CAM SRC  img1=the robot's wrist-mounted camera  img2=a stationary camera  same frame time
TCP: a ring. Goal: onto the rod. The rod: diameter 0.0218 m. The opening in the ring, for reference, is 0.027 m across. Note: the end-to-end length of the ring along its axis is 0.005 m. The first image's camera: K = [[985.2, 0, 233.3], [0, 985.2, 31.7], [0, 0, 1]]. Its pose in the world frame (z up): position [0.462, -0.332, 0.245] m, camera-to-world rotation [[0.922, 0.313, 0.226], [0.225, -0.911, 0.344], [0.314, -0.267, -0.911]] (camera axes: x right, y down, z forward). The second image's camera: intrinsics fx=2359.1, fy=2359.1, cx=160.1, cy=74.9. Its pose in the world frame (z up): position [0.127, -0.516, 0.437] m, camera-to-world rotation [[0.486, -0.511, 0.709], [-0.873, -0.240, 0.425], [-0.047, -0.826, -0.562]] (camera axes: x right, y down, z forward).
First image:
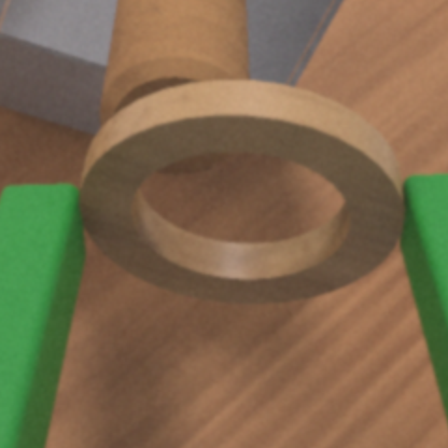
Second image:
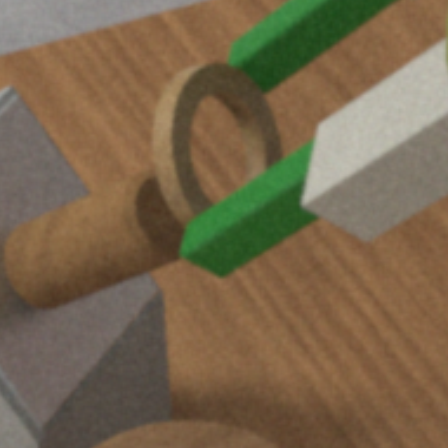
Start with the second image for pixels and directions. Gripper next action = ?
Swing the ring's back end 11° up in the image and 4° closer to the camera, pivoting on its leading end. Move the ring 8 mm down in the image and 5 mm closer to the camera. Then guide it straight on.
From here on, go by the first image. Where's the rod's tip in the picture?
[175, 127]
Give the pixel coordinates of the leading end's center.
[242, 184]
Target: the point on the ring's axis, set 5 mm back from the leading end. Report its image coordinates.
[240, 217]
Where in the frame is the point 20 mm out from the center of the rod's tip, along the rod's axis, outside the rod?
[169, 229]
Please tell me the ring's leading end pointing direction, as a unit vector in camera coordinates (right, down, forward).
[0.06, -0.70, 0.71]
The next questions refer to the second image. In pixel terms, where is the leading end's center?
[209, 154]
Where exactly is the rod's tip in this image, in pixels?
[164, 214]
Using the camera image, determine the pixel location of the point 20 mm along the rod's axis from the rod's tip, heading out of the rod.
[224, 189]
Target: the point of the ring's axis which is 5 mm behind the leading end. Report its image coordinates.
[227, 151]
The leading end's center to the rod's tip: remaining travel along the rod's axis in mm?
15 mm
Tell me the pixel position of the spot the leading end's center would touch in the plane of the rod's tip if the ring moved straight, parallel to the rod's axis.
[164, 174]
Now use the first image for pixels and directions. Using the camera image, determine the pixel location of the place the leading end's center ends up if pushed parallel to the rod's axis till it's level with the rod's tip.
[240, 110]
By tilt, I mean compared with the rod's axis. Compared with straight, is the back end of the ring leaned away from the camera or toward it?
Away from the camera
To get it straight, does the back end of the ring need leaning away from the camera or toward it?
Toward the camera
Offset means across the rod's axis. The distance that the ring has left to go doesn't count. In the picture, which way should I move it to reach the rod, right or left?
left
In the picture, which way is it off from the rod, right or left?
right
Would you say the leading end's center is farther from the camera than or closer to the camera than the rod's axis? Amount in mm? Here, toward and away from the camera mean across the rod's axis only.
Closer, 3 mm
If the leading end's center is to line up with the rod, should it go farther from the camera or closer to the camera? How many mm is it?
Farther, 3 mm
